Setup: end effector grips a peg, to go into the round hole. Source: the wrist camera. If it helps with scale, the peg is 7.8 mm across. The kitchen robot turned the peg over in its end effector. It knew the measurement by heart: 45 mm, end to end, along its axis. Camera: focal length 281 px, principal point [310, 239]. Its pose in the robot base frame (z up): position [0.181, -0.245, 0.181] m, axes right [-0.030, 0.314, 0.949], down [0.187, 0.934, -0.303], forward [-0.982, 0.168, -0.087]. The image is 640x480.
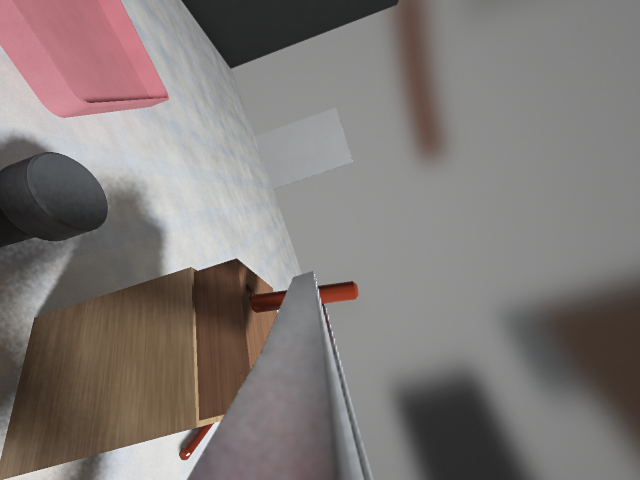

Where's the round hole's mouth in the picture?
[250, 292]
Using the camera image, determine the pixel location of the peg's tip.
[252, 304]
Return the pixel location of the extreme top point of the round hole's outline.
[248, 283]
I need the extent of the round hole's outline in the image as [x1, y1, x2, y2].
[246, 283, 254, 301]
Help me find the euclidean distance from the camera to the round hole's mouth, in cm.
13.7 cm
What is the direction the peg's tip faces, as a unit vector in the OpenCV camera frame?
[-0.99, 0.14, 0.02]
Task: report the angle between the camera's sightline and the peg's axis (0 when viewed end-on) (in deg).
76°
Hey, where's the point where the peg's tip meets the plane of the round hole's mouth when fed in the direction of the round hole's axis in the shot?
[245, 306]
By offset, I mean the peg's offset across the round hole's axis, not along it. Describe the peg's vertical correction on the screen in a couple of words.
Move it up
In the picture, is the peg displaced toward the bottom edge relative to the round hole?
Yes
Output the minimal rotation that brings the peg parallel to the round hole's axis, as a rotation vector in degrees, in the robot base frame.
[10, 2, 0]
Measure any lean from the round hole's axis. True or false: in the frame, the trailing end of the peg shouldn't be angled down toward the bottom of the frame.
True
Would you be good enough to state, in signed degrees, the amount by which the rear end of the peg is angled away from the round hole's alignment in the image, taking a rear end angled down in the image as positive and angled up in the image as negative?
+9°
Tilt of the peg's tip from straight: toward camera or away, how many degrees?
Toward, 5°
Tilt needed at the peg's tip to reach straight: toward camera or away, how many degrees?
Away, 5°
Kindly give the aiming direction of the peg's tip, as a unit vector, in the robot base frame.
[0.04, -0.18, -0.98]
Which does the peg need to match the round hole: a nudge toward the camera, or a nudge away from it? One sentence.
It needs a nudge away from the camera.
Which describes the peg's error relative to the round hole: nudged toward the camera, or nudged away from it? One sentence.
It's nudged toward the camera.
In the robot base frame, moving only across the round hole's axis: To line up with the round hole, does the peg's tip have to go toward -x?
Yes
